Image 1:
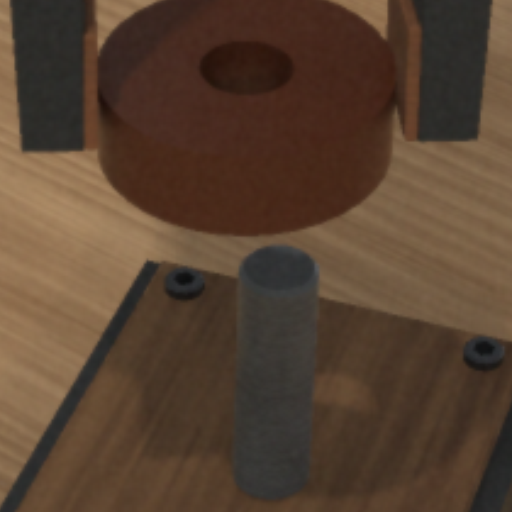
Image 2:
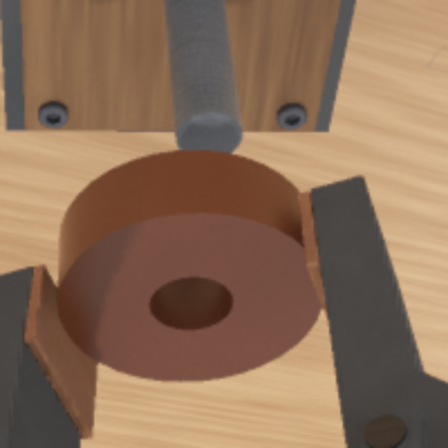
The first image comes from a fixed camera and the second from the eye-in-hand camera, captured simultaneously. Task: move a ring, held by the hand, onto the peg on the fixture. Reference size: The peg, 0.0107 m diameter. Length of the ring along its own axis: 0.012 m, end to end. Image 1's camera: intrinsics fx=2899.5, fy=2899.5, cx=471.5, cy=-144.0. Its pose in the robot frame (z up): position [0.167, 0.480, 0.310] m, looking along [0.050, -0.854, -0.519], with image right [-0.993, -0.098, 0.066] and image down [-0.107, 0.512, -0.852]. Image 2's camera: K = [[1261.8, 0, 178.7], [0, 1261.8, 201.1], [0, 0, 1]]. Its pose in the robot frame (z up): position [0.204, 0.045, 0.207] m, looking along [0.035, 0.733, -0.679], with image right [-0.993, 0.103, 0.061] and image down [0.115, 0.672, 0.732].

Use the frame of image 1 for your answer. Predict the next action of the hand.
Move the ring 5.0 mm right. Then push it straight on.
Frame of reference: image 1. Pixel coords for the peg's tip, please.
(279, 267)
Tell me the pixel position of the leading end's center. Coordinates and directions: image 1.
(245, 146)
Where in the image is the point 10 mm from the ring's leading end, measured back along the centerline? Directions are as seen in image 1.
(246, 81)
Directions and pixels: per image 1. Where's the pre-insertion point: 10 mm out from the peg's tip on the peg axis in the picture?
(281, 207)
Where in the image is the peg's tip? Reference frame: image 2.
(209, 140)
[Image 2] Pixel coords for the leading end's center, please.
(186, 239)
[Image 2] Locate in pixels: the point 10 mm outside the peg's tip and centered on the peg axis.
(214, 186)
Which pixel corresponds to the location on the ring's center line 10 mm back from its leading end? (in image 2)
(190, 292)
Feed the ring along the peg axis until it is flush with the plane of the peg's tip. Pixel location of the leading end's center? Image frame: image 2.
(178, 146)
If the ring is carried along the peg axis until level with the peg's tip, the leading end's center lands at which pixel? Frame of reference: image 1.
(241, 265)
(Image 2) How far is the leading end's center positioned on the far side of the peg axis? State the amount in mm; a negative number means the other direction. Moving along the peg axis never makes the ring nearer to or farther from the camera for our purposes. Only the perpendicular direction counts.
0.7
